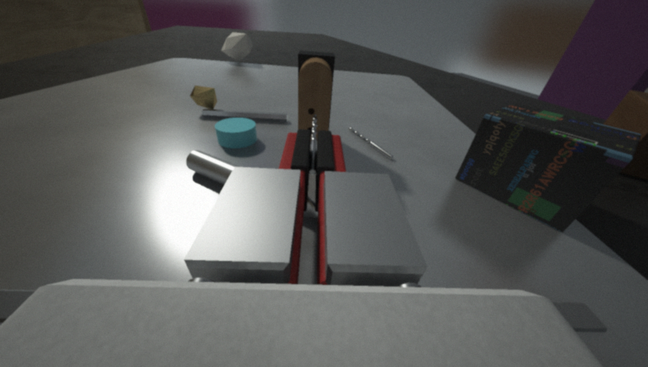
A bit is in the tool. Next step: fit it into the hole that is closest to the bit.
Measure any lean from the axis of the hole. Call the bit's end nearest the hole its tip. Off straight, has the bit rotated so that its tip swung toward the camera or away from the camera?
Toward the camera
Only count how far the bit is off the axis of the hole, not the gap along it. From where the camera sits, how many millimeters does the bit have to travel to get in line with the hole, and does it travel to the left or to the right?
2.8 mm, to the left
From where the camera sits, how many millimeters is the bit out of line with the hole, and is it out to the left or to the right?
2.8 mm, to the right
